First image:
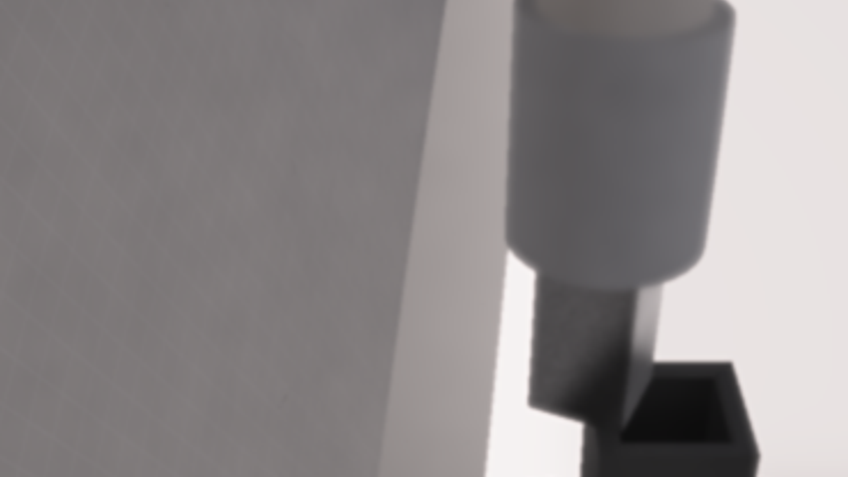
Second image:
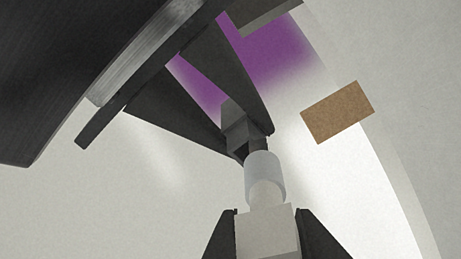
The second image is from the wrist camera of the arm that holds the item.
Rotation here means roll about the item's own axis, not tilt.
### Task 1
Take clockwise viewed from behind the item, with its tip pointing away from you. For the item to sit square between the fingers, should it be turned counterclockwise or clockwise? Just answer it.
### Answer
clockwise

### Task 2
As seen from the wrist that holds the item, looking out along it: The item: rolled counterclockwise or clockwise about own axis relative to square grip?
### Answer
counterclockwise
